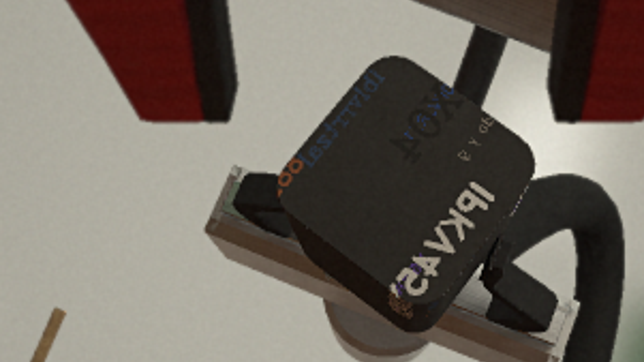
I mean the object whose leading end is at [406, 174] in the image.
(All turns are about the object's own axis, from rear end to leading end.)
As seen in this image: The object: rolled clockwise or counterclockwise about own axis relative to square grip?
Clockwise
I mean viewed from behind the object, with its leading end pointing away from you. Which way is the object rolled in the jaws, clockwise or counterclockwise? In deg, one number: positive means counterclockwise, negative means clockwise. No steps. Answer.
+16
